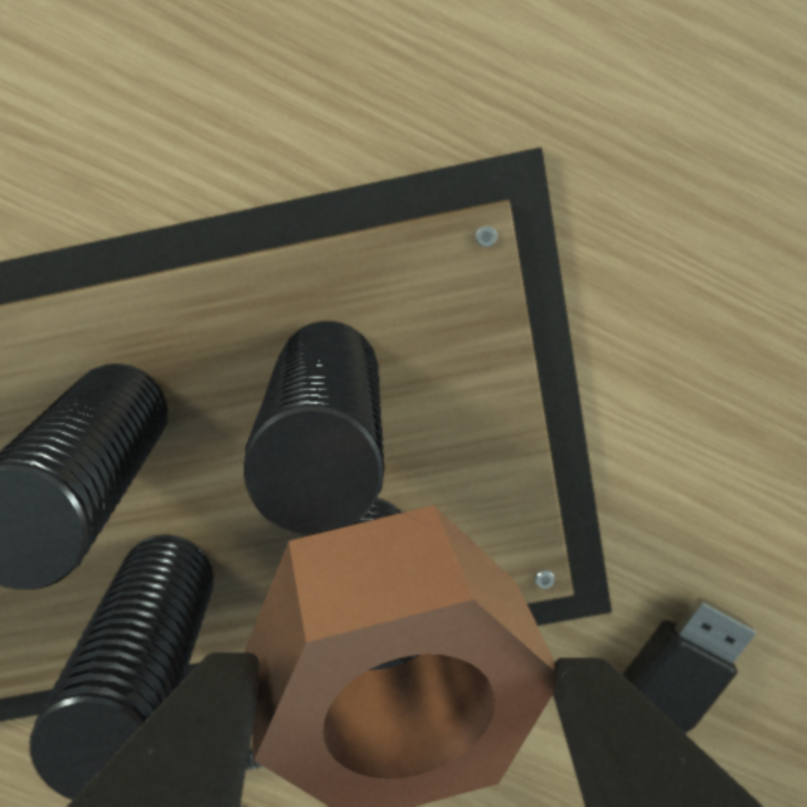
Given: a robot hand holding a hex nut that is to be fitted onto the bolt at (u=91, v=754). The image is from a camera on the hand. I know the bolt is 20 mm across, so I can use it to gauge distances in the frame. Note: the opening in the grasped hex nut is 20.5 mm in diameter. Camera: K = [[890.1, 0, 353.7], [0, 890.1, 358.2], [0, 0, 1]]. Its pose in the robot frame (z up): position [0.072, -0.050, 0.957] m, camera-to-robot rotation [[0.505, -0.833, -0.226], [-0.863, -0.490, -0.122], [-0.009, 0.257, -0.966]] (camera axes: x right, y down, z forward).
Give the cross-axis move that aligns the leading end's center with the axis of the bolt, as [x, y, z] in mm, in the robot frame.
[-46.6, 22.7, 0.0]
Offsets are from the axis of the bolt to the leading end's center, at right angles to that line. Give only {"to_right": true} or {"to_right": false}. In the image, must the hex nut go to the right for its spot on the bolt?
{"to_right": false}
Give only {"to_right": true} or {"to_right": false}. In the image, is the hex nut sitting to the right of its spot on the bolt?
{"to_right": true}
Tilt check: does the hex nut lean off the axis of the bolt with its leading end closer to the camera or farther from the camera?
Closer
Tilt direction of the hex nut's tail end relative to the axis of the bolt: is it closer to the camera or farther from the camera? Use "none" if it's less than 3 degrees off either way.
Farther
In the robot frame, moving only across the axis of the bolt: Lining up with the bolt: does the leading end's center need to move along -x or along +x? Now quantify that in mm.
-x, 46.6 mm
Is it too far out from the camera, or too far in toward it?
Too far in toward the camera, 38.2 mm.
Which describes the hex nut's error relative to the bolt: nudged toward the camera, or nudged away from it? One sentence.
It's nudged toward the camera.
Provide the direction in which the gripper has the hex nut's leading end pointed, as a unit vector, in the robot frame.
[0.10, 0.27, -0.96]
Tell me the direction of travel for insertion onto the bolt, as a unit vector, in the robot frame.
[0.00, 0.00, -1.00]
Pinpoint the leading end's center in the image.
[380, 614]
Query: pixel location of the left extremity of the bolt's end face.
[31, 741]
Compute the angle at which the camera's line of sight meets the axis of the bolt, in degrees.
41 degrees
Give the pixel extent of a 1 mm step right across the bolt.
6.7
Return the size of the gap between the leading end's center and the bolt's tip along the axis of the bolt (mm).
8.4 mm
